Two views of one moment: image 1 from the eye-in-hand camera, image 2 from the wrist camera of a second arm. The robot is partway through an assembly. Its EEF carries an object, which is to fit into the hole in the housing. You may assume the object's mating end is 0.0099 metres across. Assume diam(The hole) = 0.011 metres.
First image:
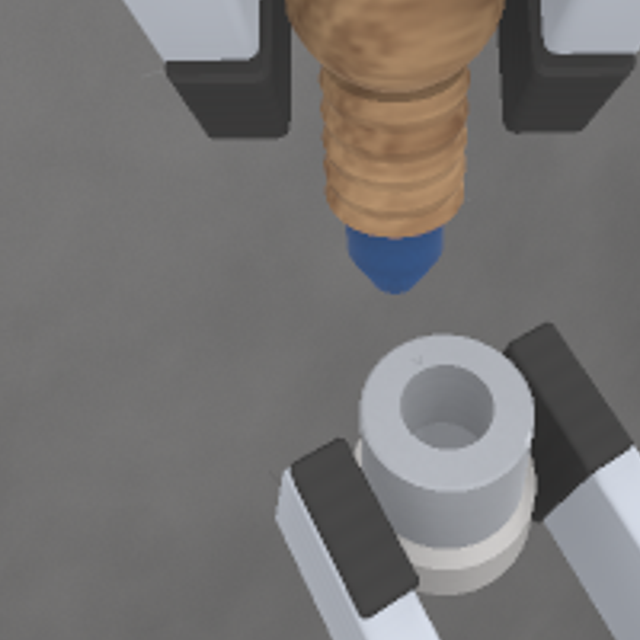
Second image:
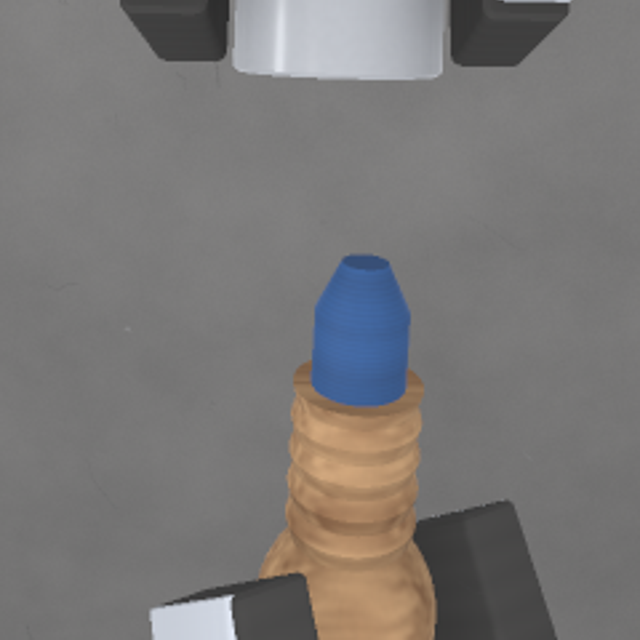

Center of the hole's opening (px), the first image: [447, 405]
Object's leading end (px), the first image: [395, 275]
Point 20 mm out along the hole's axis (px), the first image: [453, 296]
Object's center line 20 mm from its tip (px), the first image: [394, 128]
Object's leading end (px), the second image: [365, 261]
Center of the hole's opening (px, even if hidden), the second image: [337, 72]
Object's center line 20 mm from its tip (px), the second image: [354, 453]
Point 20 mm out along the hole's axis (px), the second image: [331, 280]
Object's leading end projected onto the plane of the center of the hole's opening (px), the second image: [371, 70]
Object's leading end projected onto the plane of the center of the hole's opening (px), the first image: [394, 383]

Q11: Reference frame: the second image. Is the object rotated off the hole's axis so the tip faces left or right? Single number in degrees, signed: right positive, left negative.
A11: 2

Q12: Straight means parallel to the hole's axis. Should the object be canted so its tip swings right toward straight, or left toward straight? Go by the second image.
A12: Left

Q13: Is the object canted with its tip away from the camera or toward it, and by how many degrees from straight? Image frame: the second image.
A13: Tip toward the camera, 3°

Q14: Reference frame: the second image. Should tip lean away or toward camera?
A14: away

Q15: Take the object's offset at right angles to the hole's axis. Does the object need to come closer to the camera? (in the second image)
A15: Yes.

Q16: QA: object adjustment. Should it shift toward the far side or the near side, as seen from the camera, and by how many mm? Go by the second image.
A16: Near side, 5.8 mm
